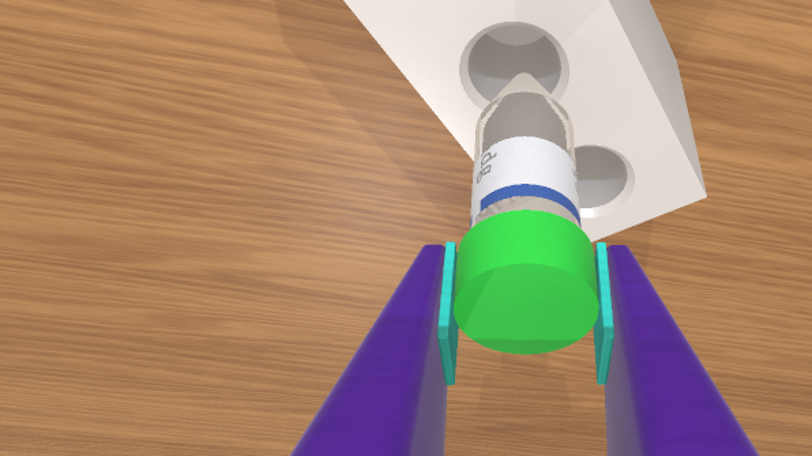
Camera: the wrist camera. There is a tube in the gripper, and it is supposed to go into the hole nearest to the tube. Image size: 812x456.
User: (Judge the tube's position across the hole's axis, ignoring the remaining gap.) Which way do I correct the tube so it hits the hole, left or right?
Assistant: left

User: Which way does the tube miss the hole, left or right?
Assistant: right
